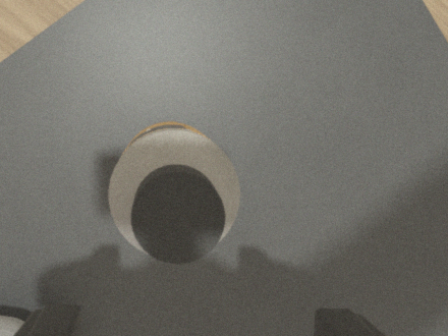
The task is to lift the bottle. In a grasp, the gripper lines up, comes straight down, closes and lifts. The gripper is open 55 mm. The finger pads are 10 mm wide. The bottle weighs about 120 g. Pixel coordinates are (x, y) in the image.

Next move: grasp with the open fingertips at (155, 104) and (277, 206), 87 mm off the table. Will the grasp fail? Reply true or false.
true
